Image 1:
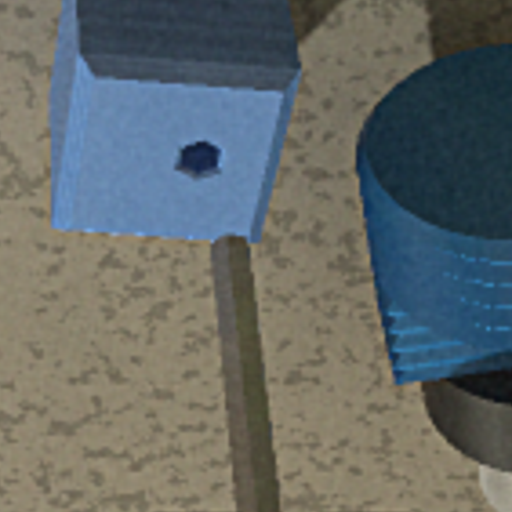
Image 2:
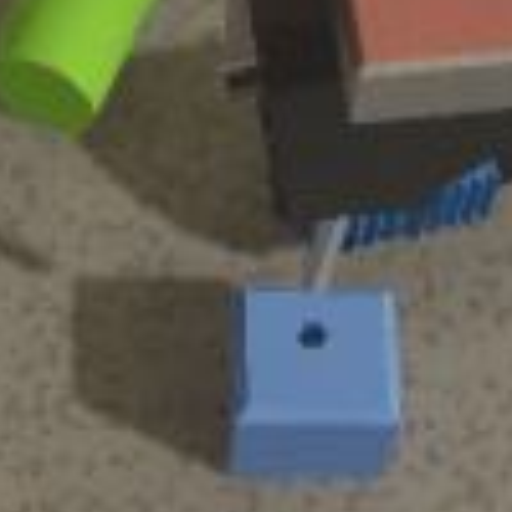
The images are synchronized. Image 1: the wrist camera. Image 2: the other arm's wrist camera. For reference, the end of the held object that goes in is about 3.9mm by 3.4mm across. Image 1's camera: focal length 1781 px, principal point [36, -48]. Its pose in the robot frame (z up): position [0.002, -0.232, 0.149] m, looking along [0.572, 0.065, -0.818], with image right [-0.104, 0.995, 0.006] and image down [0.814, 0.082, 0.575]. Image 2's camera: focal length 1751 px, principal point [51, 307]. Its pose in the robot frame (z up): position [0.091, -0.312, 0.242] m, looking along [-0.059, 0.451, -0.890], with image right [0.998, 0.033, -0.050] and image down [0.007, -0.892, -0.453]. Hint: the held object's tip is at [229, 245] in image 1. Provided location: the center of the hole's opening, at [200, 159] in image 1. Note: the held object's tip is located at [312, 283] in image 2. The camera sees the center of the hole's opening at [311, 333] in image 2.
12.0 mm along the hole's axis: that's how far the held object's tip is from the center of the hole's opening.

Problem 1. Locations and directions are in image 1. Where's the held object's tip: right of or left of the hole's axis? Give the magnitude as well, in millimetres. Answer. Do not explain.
1.6 mm right
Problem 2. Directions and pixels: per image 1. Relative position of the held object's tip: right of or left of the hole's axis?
Right
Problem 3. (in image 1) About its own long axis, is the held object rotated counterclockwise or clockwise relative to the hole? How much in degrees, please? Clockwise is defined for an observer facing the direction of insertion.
Unclear from this view: somewhere between 14° counterclockwise and 42° counterclockwise. I'd look again from closer, or from another side.
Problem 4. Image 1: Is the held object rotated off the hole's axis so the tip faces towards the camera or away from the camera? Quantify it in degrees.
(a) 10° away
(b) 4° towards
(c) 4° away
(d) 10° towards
b
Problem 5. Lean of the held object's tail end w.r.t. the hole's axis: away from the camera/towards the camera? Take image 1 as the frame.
Away
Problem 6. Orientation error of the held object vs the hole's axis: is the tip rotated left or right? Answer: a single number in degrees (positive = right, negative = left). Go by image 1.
1
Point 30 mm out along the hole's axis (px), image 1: [231, 409]
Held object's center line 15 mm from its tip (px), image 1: [245, 384]
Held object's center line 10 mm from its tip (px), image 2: [324, 247]
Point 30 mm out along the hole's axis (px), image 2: [331, 226]
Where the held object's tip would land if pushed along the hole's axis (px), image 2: [305, 323]
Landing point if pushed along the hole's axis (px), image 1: [217, 155]
